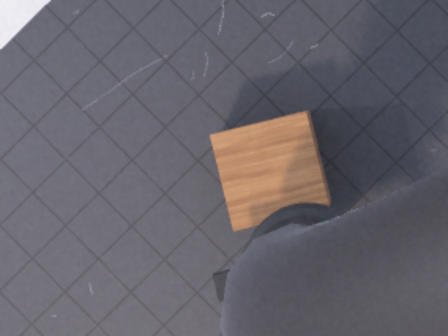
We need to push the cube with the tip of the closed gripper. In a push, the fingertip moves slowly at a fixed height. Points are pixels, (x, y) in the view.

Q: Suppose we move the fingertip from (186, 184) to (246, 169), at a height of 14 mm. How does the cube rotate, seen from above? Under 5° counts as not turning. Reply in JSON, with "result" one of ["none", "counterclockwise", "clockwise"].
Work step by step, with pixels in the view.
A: In the view, it goes mostly right.
The center of mass is at (273, 167).
The push's line passes through the center of mass.
Pushing right, through the center of mass, slides it with almost no turn.
Answer: {"result": "none"}
